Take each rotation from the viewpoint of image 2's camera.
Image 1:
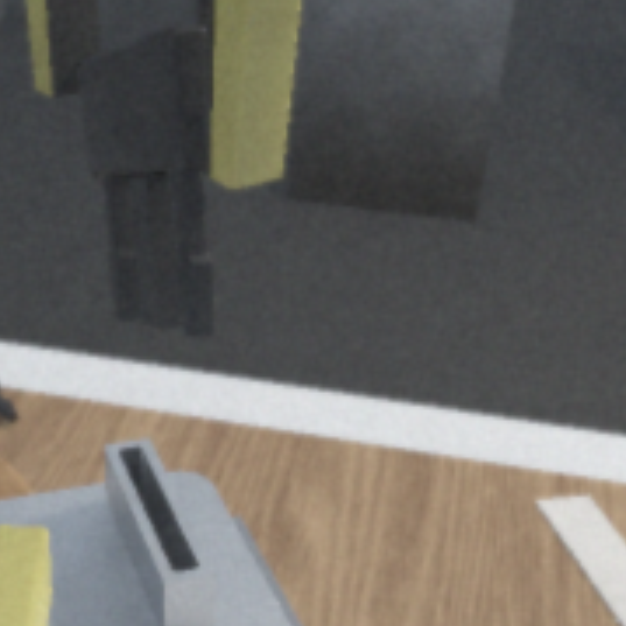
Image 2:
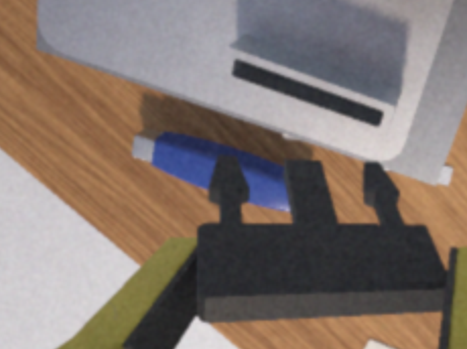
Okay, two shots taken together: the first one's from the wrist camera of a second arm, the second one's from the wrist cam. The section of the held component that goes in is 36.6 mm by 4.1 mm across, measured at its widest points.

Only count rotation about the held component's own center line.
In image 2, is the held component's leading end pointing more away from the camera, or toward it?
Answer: away
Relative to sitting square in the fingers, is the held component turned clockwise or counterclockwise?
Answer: clockwise
